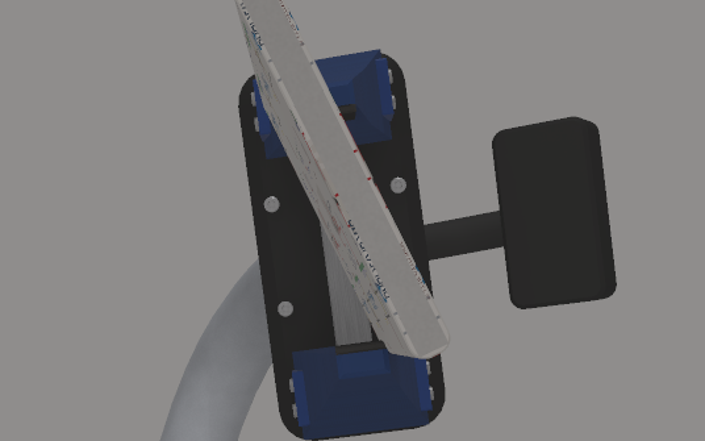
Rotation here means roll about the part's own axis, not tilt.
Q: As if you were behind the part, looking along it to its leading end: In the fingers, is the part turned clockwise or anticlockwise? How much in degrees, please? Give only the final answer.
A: Clockwise, 18°
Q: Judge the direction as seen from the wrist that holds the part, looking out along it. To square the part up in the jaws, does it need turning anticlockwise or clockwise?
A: Anticlockwise
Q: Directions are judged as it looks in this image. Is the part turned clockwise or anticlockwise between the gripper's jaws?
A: Anticlockwise
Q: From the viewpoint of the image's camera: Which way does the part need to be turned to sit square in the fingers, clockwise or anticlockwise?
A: Clockwise
